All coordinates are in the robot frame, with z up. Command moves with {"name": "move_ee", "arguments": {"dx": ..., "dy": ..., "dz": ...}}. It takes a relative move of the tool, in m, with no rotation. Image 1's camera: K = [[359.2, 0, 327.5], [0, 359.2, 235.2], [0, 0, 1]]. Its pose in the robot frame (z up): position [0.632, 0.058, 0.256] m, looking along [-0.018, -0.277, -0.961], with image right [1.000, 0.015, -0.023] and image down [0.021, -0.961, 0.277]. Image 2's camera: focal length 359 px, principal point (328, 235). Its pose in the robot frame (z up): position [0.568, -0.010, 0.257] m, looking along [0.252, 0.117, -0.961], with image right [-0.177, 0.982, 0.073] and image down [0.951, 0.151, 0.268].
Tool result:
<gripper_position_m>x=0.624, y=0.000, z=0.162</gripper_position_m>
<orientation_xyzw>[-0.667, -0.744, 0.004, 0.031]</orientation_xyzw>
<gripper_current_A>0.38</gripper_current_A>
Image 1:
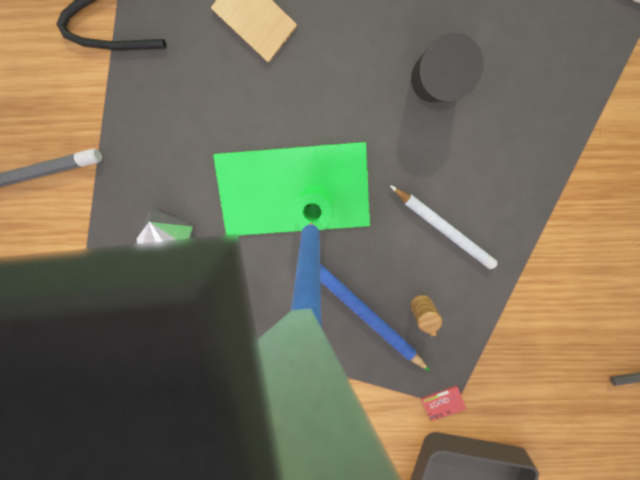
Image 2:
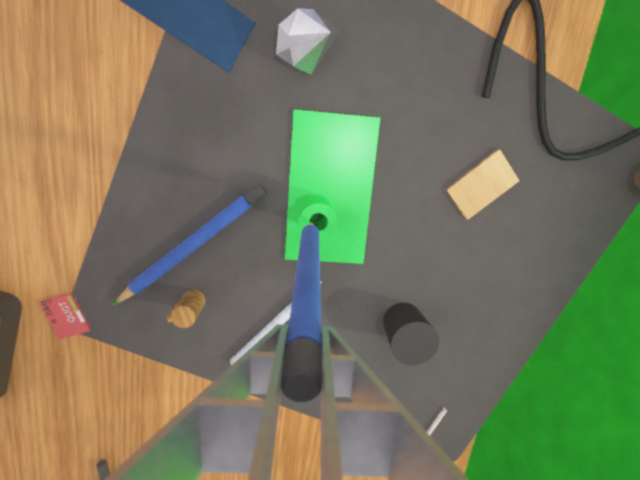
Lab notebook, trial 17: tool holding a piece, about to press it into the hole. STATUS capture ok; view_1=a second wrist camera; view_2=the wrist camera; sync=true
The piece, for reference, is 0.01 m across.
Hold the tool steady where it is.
{"name": "move_ee", "arguments": {"dx": 0.000, "dy": 0.000, "dz": 0.000}}
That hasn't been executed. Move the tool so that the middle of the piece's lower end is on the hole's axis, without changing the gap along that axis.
{"name": "move_ee", "arguments": {"dx": 0.000, "dy": 0.005, "dz": 0.000}}
